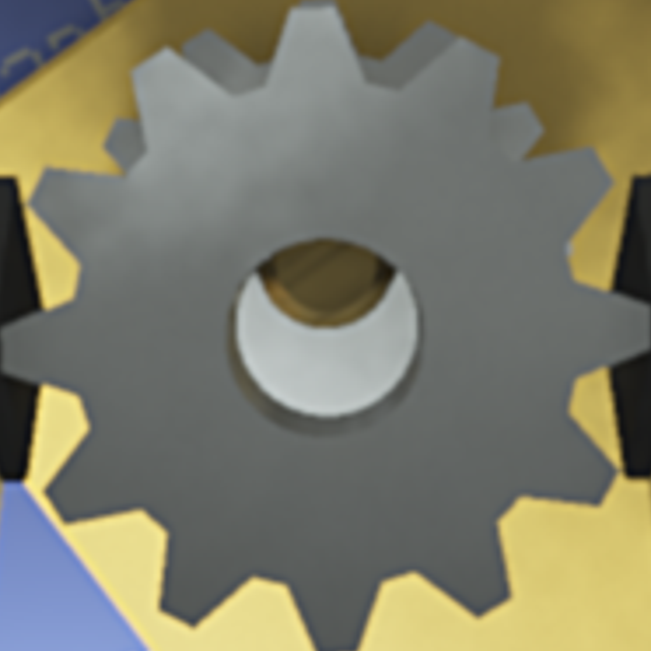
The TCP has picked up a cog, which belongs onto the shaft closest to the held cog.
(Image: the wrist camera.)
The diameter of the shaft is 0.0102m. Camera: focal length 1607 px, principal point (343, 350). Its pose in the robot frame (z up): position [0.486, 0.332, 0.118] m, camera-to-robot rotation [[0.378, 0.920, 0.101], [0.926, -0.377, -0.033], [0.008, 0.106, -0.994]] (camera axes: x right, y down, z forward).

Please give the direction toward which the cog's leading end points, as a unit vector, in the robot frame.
[0.02, 0.00, -1.00]
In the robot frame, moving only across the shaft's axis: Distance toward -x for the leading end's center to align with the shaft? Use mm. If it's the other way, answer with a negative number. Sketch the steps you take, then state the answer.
Move to the right ≈ -0.1 mm, along [0.38, 0.93, 0.00]
Move toward the bottom of the picture ≈ -4.6 mm, along [0.93, -0.38, 0.00]
x: -0.1 × 0.38 + -4.6 × 0.93 = -4.3 mm
So: 4.3
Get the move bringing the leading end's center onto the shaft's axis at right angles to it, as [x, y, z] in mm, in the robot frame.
[-4.3, 1.7, 0.0]
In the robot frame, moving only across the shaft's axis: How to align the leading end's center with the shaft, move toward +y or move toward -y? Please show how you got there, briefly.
Move to the right ≈ -0.1 mm, along [0.38, 0.93, 0.00]
Move toward the bottom of the picture ≈ -4.6 mm, along [0.93, -0.38, 0.00]
y: -0.1 × 0.93 + -4.6 × -0.38 = 1.7 mm
So: +y
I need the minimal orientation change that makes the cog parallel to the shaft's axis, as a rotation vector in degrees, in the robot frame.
[0, 1, 0]
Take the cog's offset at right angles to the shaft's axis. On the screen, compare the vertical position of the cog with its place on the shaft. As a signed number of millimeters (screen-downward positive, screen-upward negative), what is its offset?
+4.6 mm
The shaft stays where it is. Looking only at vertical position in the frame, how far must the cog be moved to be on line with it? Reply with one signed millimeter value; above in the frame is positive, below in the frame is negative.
+4.6 mm
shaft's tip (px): (325, 261)
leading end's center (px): (327, 325)
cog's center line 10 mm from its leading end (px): (325, 336)
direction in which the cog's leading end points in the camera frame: [0.00, -0.09, 1.00]
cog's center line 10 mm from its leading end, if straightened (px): (326, 338)
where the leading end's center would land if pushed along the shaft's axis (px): (327, 324)
